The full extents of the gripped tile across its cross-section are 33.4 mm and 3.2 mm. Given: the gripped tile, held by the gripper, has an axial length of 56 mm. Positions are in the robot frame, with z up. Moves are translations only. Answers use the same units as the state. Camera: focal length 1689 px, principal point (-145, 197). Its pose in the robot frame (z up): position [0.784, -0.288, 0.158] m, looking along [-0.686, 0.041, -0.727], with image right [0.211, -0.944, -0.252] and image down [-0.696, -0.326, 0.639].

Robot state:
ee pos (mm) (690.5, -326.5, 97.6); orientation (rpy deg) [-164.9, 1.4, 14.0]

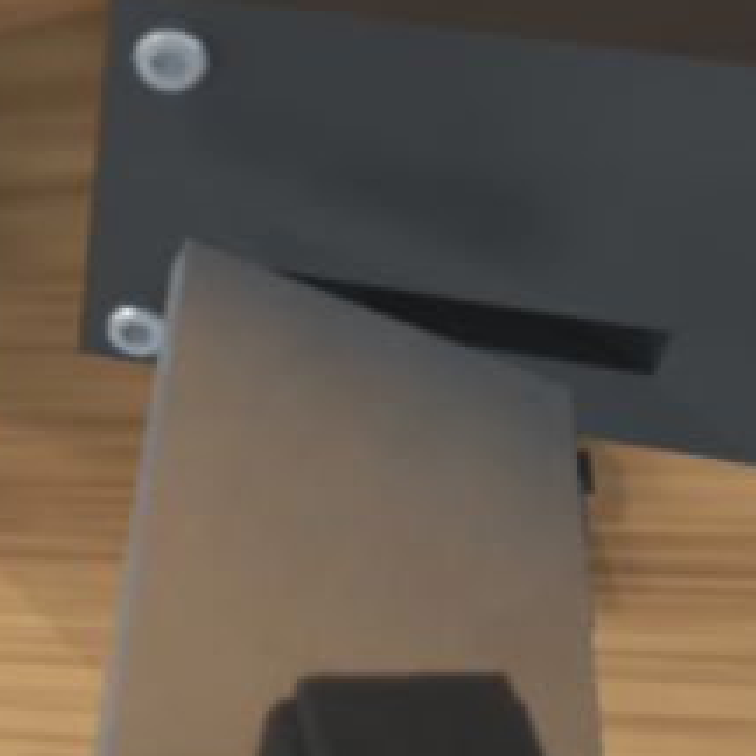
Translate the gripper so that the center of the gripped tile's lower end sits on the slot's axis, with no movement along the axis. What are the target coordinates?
(686.0, -335.2, 97.6)
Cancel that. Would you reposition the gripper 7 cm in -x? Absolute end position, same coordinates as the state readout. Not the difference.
(620.5, -326.5, 97.6)
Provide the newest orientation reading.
[-164.9, 1.4, 14.0]
